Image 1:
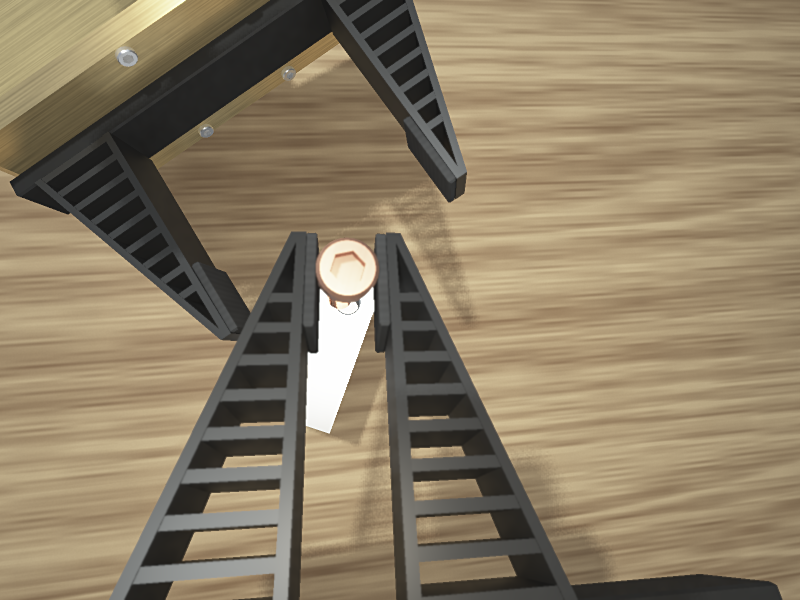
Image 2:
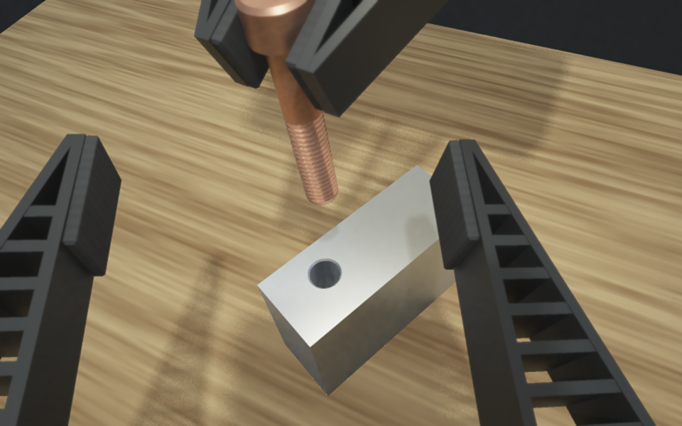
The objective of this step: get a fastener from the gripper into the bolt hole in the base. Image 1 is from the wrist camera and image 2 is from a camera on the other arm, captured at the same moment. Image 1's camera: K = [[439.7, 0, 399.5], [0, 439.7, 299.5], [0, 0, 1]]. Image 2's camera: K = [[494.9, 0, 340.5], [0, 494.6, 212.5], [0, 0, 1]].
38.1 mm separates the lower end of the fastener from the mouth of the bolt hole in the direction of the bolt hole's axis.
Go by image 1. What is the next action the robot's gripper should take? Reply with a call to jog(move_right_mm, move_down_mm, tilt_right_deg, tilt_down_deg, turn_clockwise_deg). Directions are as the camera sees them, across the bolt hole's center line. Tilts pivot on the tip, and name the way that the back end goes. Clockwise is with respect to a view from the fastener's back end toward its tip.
jog(2.6, -2.3, -3, 0, 0)
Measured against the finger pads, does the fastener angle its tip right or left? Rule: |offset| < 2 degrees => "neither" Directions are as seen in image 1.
Left
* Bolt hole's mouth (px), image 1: (347, 302)
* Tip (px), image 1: (339, 296)
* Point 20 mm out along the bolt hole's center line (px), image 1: (348, 296)
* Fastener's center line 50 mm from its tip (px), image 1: (347, 267)
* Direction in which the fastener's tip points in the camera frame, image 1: [-0.17, 0.11, 0.98]
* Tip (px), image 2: (322, 192)
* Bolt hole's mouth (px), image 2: (324, 273)
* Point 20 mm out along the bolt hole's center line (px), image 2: (316, 237)
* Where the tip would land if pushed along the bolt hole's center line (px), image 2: (336, 270)
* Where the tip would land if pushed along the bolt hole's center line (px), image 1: (341, 307)
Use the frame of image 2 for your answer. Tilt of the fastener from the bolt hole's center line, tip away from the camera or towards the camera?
Towards
